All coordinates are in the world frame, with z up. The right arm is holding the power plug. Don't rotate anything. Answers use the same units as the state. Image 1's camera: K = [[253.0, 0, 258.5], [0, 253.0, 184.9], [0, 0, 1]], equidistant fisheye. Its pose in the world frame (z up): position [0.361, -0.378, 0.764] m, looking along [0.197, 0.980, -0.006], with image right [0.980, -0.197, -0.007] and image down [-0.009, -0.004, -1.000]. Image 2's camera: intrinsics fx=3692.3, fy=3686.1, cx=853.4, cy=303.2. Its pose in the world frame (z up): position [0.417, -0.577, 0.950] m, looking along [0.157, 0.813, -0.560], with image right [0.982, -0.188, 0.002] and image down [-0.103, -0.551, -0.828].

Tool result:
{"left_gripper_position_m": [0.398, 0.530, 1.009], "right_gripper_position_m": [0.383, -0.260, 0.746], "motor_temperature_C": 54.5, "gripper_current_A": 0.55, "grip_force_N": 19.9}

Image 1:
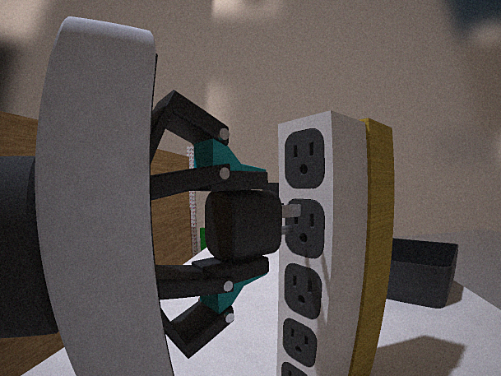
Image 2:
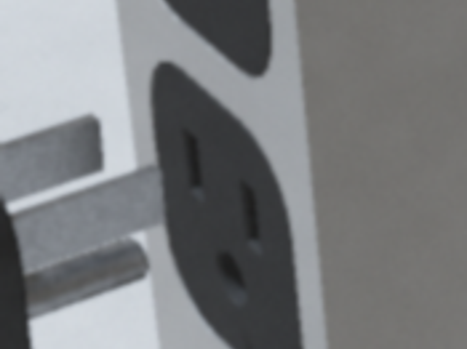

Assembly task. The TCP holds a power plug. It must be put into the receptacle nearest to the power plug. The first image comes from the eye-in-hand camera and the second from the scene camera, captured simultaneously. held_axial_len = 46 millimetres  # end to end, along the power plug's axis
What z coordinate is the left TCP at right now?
1.009
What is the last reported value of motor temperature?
54.5 C
